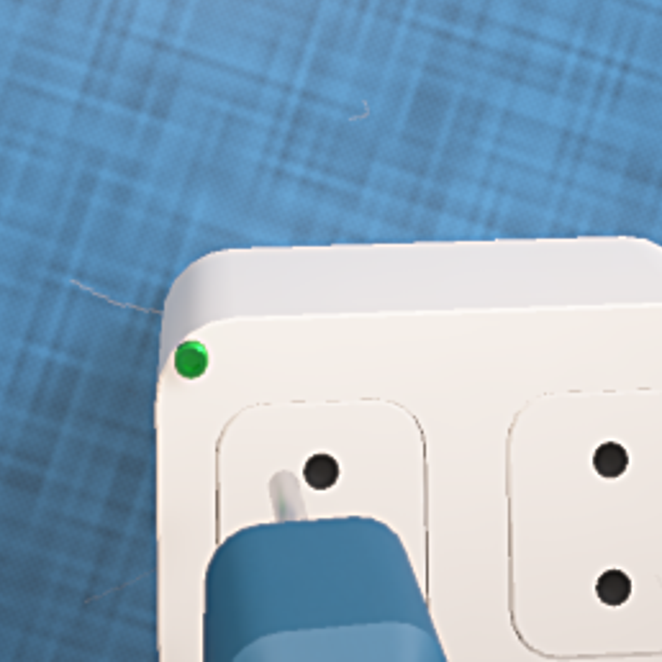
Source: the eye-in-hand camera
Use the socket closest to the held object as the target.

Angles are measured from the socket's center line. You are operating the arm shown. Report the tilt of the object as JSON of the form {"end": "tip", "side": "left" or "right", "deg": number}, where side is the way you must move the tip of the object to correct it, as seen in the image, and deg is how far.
{"end": "tip", "side": "right", "deg": 5}
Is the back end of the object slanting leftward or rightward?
It slants rightward.
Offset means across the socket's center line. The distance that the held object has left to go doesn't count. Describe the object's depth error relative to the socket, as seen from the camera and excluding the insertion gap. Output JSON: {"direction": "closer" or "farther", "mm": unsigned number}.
{"direction": "closer", "mm": 7.0}
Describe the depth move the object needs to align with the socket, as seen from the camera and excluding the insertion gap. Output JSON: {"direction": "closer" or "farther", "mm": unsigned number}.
{"direction": "farther", "mm": 7.0}
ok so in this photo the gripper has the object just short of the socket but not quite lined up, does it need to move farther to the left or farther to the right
farther to the right
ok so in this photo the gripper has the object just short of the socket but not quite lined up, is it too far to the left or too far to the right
too far to the left
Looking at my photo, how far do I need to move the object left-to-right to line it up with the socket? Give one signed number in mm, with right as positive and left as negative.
+6.0 mm
